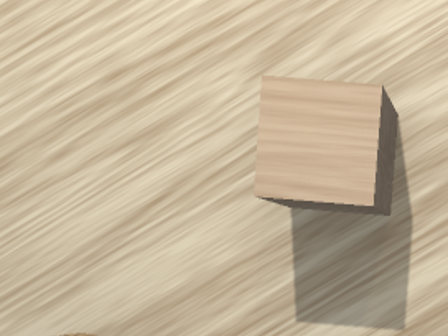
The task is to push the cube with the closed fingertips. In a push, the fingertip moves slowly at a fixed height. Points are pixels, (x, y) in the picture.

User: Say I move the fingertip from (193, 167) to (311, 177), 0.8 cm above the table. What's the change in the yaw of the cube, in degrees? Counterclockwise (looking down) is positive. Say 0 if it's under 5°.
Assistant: 31
